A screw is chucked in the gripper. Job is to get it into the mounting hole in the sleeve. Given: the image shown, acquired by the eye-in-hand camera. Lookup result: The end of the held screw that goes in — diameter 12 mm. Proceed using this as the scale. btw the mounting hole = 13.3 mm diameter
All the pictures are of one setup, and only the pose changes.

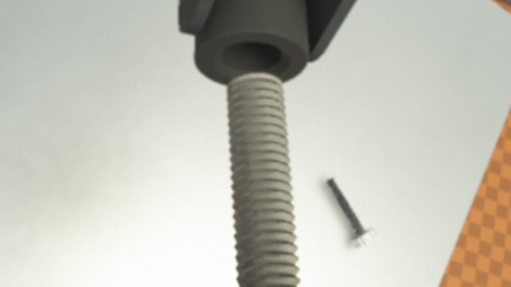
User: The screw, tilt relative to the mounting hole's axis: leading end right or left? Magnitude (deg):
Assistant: 3° left
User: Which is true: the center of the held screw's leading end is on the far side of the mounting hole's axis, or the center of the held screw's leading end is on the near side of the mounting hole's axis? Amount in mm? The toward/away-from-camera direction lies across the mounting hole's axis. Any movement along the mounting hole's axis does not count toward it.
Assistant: 3 mm to the near side
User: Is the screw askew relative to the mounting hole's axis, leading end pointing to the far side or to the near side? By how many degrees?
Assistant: 1° to the far side
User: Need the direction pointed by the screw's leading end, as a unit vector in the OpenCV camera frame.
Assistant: [-0.07, -0.85, 0.52]

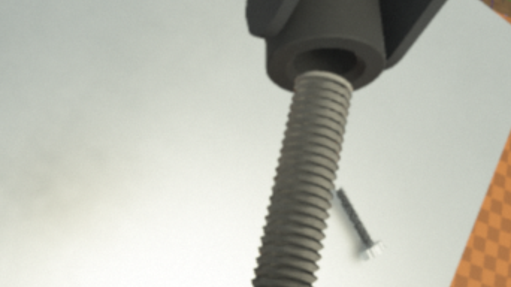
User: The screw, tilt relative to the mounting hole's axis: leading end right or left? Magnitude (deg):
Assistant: 14° right
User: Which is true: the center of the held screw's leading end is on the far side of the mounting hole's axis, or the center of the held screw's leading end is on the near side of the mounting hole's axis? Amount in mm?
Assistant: 0 mm
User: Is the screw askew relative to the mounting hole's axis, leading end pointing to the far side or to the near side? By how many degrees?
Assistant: 2° to the near side
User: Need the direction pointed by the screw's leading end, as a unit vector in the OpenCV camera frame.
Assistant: [0.22, -0.86, 0.46]

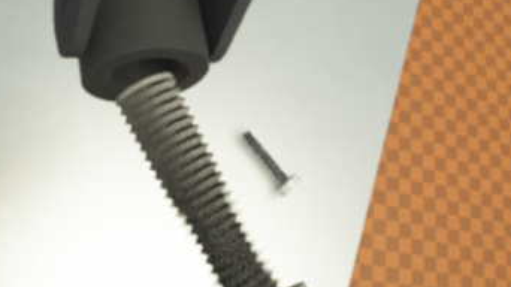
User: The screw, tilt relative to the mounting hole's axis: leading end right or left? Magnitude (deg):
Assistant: 18° left
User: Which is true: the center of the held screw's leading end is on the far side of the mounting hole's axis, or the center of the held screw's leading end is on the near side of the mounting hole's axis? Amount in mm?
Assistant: 4 mm to the near side
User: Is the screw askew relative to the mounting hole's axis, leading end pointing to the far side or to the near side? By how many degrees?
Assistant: 9° to the near side
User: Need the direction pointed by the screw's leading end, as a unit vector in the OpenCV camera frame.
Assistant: [-0.48, -0.86, 0.19]

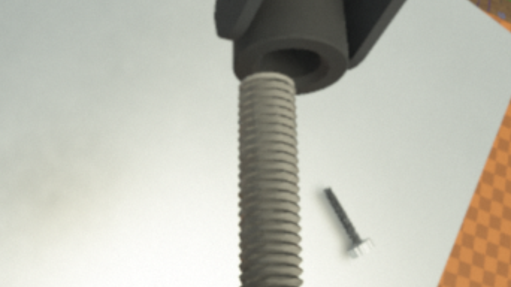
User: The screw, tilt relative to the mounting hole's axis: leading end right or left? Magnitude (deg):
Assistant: 0°
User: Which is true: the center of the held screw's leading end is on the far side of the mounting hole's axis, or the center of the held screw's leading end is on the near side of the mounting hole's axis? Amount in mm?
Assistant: 2 mm to the near side
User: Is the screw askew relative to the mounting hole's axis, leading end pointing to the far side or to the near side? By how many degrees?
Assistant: 0°
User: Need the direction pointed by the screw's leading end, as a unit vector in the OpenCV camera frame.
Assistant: [-0.02, -0.85, 0.52]

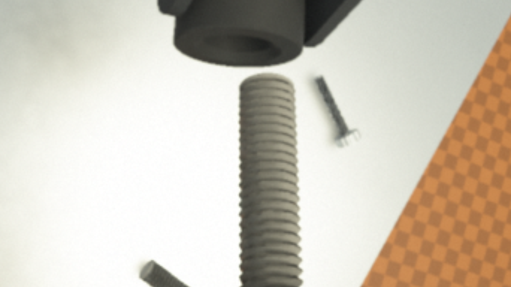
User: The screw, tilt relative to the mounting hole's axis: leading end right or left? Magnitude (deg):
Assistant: 3° left
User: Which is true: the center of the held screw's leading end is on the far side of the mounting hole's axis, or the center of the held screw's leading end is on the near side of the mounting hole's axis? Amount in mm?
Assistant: 13 mm to the far side
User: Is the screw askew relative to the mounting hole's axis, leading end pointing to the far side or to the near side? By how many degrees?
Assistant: 14° to the far side
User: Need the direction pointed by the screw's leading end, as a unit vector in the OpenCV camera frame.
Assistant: [-0.02, -0.85, 0.52]

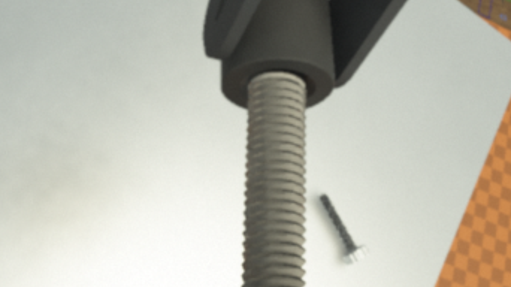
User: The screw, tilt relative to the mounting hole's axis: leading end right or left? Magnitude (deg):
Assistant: 3° right
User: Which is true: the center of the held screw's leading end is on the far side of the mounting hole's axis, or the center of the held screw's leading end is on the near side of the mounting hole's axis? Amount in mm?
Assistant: 6 mm to the near side
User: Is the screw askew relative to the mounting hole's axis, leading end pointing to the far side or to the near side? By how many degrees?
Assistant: 0°
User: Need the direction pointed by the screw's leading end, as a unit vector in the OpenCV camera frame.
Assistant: [0.02, -0.85, 0.52]

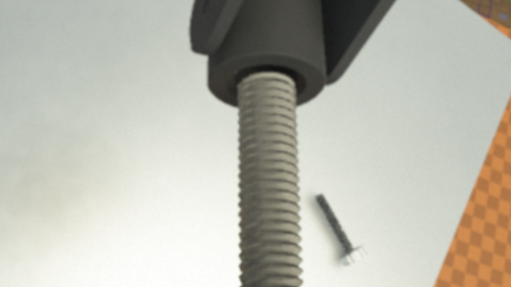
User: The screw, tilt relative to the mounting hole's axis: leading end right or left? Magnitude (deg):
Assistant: 0°
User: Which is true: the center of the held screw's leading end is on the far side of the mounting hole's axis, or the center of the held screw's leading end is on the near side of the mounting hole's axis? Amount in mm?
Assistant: 0 mm
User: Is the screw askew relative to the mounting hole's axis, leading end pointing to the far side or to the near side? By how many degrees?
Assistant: 0°
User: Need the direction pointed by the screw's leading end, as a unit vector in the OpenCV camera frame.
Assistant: [-0.02, -0.85, 0.52]

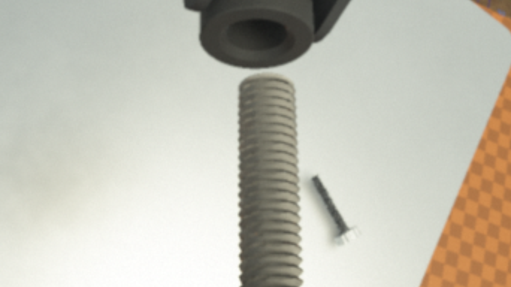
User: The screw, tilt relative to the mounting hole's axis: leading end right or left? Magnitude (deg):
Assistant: 0°
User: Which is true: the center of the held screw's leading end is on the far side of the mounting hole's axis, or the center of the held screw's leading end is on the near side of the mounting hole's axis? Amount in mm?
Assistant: 0 mm
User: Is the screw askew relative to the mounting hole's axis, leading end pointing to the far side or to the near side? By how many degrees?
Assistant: 0°
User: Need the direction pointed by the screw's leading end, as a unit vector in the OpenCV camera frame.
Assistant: [-0.02, -0.85, 0.52]
